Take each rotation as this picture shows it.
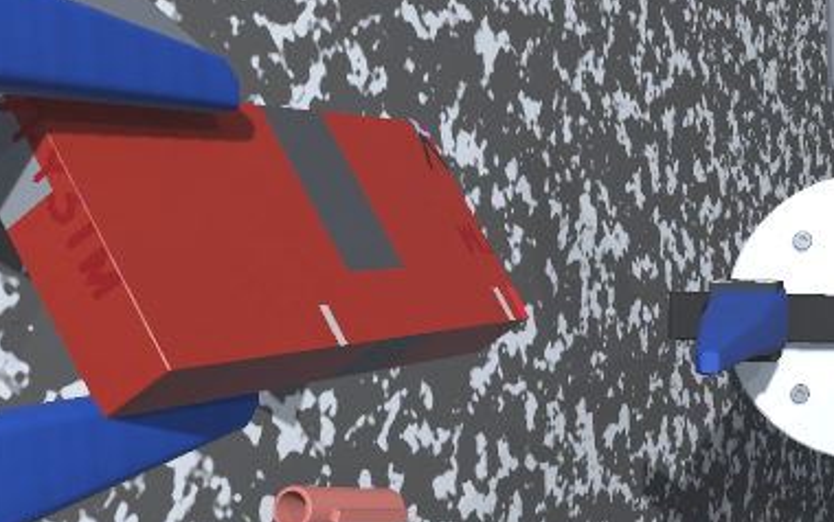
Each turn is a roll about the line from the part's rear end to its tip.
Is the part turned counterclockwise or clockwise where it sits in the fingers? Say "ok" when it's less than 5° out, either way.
counterclockwise

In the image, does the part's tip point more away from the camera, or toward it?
away
